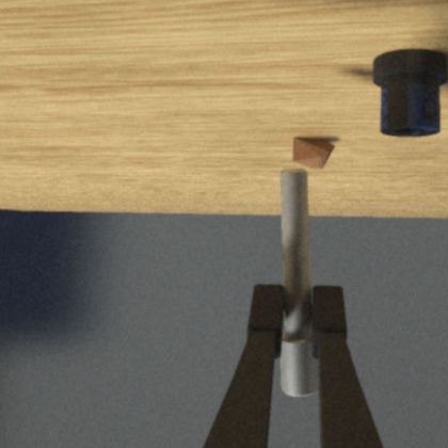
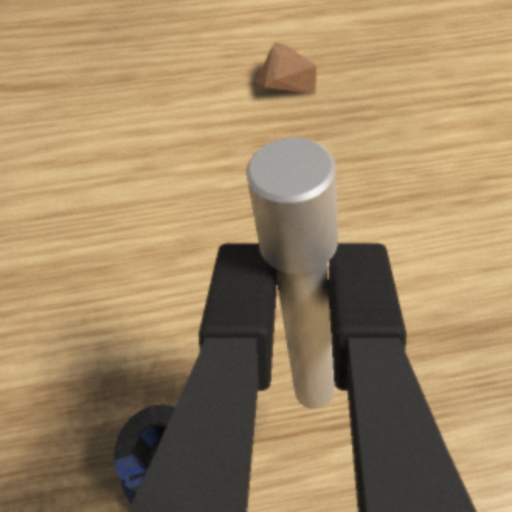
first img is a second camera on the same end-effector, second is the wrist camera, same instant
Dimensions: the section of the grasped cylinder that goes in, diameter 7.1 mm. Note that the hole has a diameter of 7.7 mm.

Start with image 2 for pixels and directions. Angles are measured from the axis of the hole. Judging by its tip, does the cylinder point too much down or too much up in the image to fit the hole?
down
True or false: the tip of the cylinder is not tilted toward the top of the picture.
True
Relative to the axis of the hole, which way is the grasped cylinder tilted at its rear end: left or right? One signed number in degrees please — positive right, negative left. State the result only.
-3
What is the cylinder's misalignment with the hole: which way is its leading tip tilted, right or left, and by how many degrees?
Right, 3 degrees
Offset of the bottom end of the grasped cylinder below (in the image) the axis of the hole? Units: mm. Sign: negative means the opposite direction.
-7
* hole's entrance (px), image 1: [410, 131]
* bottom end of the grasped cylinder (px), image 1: [293, 168]
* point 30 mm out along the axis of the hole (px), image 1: [409, 252]
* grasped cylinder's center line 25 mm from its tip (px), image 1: [296, 264]
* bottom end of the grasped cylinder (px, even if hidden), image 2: [314, 390]
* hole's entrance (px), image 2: [155, 447]
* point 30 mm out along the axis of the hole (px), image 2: [115, 400]
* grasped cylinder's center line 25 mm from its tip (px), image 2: [306, 317]
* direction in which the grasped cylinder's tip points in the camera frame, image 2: [0.06, 0.73, 0.69]
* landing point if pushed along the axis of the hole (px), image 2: [313, 405]
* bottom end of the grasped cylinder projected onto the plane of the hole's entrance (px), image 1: [294, 133]
